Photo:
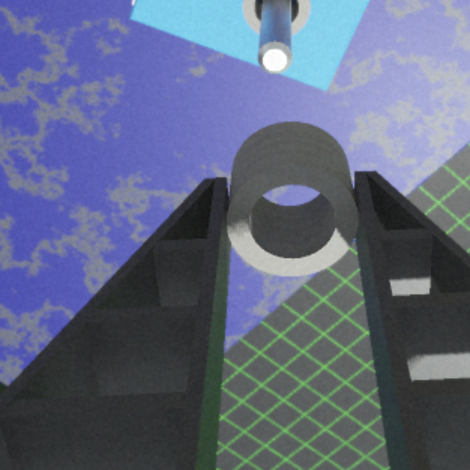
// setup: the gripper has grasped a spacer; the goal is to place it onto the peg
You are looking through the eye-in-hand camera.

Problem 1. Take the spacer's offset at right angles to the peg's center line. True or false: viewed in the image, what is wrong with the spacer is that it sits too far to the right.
True

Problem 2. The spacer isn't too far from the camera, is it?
No, it isn't.

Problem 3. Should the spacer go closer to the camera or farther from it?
Farther
